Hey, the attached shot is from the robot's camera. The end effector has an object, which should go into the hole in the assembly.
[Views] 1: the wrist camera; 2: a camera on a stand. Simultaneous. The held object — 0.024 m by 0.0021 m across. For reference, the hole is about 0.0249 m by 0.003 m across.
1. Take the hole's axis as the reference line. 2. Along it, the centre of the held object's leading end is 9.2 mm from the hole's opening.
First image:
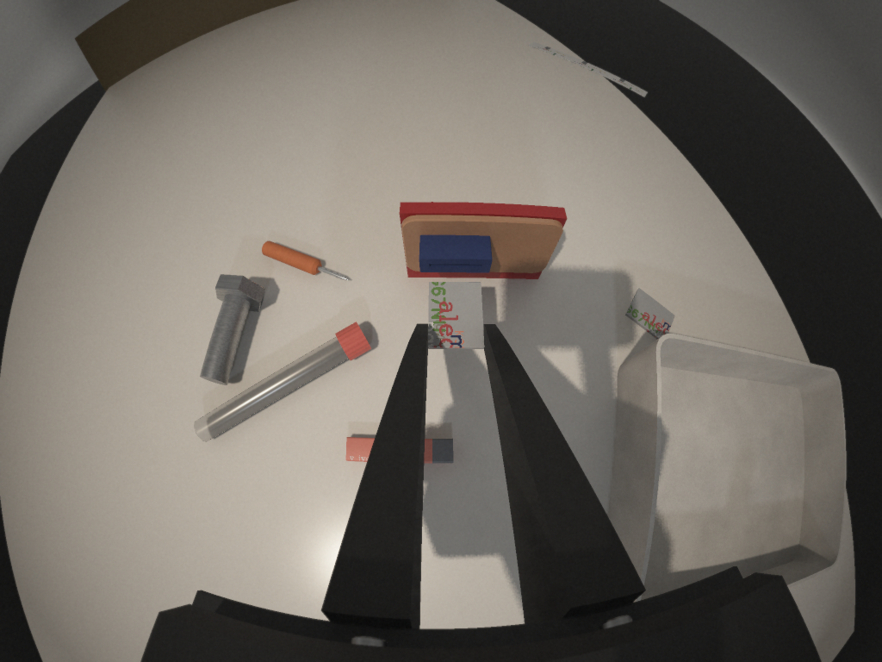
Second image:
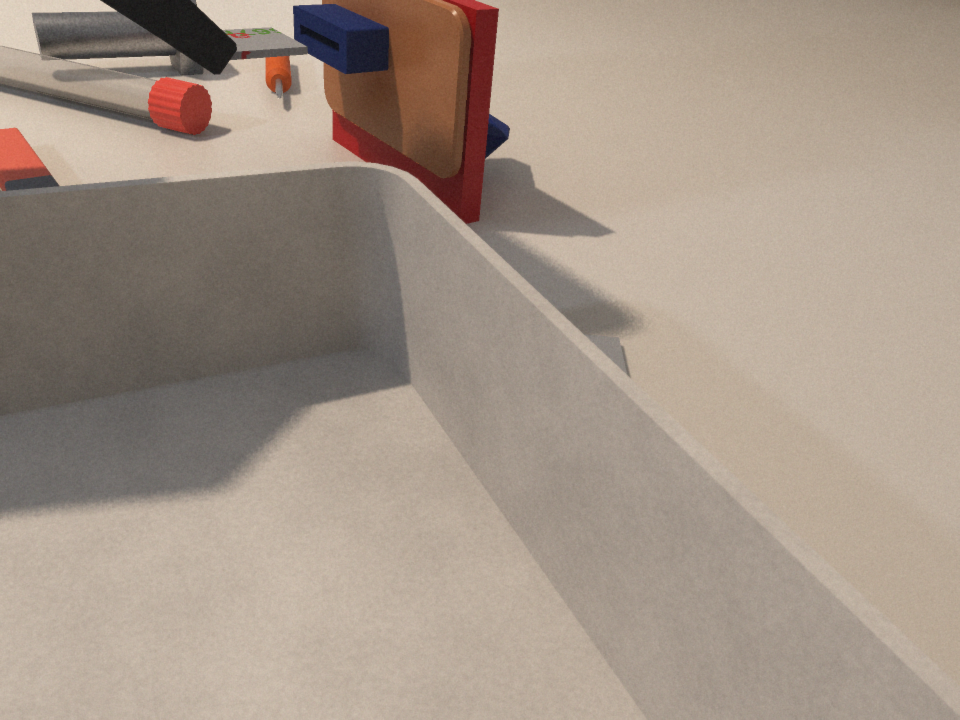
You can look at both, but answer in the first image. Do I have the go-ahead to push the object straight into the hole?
Yes. It's lined up and straight, so push it straight in.
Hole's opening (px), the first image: (455, 265)
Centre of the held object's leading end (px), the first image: (454, 282)
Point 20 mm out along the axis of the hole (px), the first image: (456, 303)
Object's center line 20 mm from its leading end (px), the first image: (455, 322)
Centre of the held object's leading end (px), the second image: (289, 40)
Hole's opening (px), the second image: (318, 38)
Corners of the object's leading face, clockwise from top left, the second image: (271, 27), (307, 46), (308, 54), (272, 34)
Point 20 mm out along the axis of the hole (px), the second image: (254, 43)
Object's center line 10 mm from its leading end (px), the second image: (256, 42)
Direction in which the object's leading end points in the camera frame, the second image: [0.80, -0.27, 0.53]
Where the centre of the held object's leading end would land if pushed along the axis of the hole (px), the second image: (318, 38)
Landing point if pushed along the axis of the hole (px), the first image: (454, 265)

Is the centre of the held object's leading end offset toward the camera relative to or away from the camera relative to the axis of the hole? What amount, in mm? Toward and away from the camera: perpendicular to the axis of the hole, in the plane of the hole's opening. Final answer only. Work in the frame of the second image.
Away, 0.4 mm
